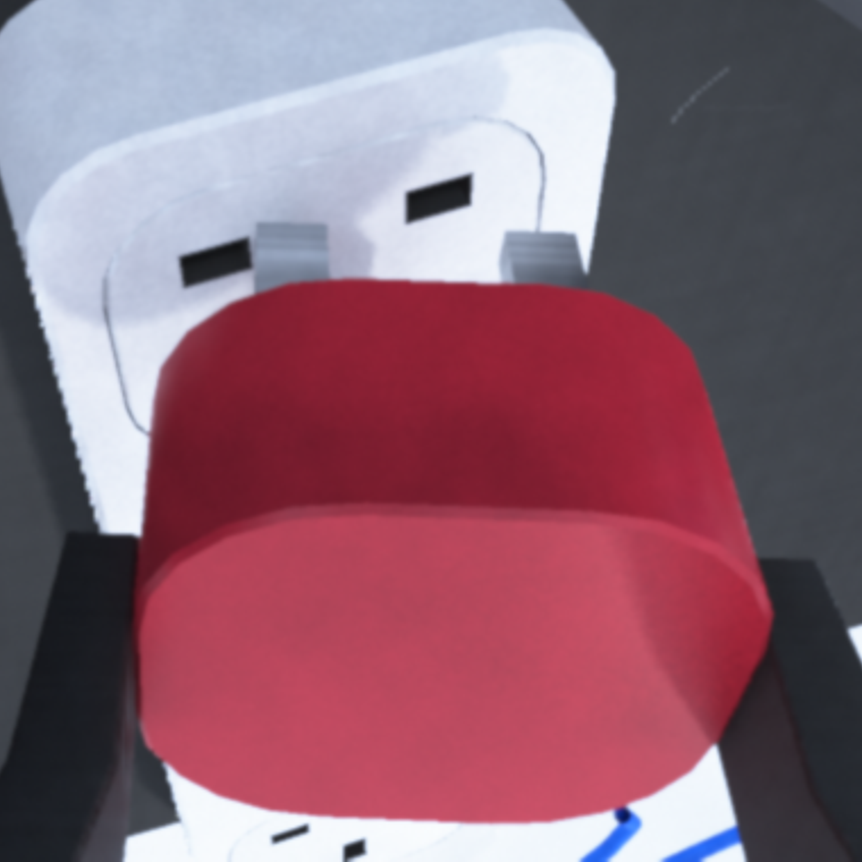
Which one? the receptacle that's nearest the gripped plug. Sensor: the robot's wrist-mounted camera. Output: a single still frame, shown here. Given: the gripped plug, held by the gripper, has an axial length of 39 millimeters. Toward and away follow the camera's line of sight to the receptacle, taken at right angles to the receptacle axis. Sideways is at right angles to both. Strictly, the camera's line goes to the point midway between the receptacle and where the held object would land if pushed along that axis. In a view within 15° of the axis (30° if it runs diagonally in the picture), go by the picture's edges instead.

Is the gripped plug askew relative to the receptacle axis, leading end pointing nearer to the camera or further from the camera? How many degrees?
further, 10°

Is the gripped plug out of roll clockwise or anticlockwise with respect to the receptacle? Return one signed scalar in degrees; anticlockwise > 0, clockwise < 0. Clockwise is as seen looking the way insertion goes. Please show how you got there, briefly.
Across its leading end, its midline runs from (252, 309) to (552, 319)
Matched to the receptacle, that would run from (252, 321) to (554, 307)
So it's rolled about 7° clockwise
Final answer: -7

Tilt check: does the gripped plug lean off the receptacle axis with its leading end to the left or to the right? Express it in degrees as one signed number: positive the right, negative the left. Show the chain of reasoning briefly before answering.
Leading end at (401, 314)
30 mm back along its center line: (427, 583)
If it were straight, that would be at (543, 582)
The difference has a component of 104.2 px to the left
At about 12.6 px/mm, that's 104.2 / 12.6 = 8.3 mm
Its rear end leans asin(8.3 / 30) = 16° that way, so its leading end points to the right
Final answer: 16

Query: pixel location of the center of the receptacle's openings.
(331, 296)

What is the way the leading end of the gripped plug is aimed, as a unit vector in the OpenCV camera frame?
[0.04, -0.67, 0.74]

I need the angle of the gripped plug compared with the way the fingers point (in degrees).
0°

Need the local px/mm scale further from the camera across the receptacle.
6.3

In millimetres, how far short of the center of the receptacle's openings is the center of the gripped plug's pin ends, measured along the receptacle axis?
6.1 mm

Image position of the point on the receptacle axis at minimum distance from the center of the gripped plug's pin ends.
(353, 341)

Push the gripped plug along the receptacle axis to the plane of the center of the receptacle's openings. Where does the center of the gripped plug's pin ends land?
(378, 270)

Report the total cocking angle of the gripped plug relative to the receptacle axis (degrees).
19°
